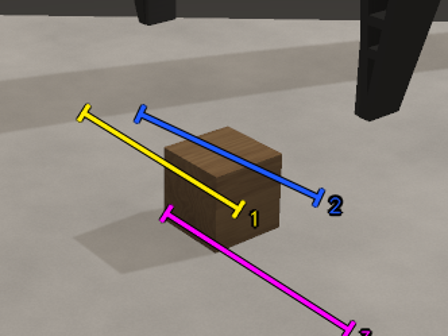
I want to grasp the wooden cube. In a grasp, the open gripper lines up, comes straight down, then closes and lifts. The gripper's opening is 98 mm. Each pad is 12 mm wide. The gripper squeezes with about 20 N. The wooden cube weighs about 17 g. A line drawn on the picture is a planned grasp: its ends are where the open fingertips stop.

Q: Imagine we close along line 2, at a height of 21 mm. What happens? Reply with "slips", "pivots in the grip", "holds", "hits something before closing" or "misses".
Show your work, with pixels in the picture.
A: Open fingertips: [140, 113] and [318, 197]
Way in: clear.
The fingers overlap it by 10 mm from their tips.
Width at the pads: 30 mm
Once gripped, the pads press on it about 5° from head-on.
Weight: about 17 g
Center of mass: [221, 187], 13 mm horizontally from the middle of where it's gripped
The pads can hold that.
Answer: holds
